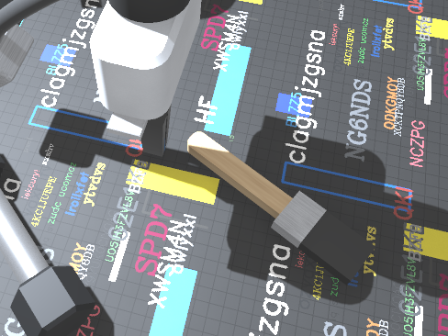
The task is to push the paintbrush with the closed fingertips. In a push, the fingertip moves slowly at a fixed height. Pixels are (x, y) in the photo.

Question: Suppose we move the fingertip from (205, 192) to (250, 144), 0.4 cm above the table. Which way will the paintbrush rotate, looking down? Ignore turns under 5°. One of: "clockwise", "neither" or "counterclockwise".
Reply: clockwise
